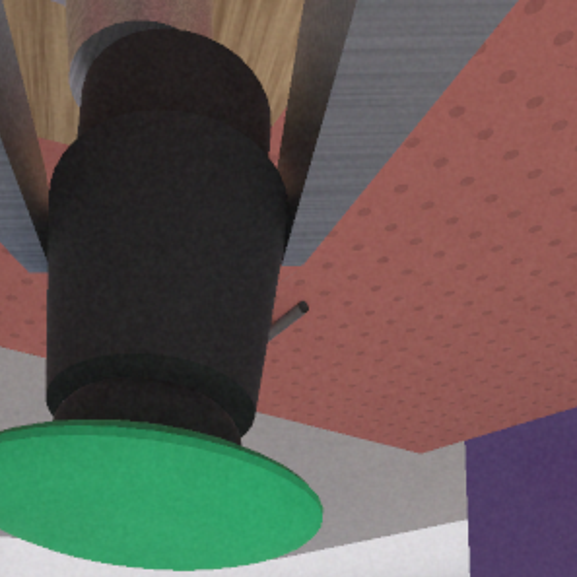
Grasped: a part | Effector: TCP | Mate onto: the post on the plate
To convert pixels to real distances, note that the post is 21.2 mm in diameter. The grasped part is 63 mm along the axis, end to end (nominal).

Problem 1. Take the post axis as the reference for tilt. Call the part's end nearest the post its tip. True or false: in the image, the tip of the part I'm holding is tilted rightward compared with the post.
True

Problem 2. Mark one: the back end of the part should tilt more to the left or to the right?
right

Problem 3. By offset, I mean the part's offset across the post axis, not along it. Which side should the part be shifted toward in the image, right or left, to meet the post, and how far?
Left, 5 mm

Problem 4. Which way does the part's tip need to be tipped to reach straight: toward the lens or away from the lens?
Toward the lens, by 6°.

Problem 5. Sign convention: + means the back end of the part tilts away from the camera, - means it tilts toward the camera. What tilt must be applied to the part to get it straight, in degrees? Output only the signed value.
+6
